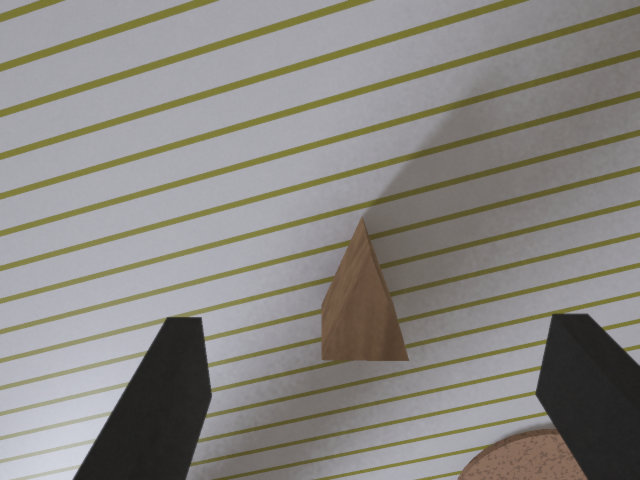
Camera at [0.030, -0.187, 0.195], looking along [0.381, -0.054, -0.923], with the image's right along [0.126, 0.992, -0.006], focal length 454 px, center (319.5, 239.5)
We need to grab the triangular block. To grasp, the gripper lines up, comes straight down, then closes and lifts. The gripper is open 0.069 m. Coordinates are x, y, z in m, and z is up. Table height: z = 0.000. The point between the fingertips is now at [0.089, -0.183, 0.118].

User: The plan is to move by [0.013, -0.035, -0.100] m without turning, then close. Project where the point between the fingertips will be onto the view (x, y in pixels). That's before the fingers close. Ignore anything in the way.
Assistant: [270, 242]

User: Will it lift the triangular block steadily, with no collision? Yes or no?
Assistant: No
